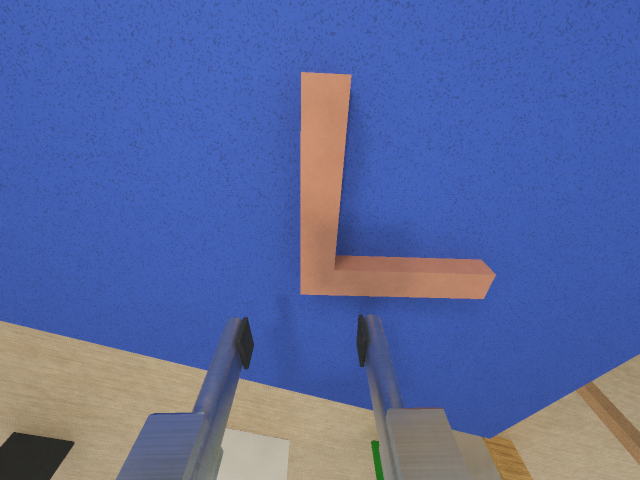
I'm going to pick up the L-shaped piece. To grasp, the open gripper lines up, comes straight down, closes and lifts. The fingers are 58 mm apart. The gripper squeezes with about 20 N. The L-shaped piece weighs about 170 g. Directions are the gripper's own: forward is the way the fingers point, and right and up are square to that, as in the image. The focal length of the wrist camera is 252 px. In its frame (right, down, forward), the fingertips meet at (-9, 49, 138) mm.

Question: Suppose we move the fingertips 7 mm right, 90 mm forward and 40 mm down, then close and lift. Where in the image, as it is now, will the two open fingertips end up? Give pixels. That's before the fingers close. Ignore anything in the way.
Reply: (287, 280) and (349, 279)

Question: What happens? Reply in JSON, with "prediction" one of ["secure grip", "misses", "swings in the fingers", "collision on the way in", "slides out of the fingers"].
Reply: {"prediction": "collision on the way in"}

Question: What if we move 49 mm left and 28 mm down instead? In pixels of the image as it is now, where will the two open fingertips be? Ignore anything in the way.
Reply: (177, 364) and (272, 362)

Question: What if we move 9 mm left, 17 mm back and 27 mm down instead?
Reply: (236, 390) and (342, 388)

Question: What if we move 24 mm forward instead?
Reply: (260, 299) and (351, 297)

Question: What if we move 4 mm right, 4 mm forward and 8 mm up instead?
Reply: (257, 314) and (364, 312)
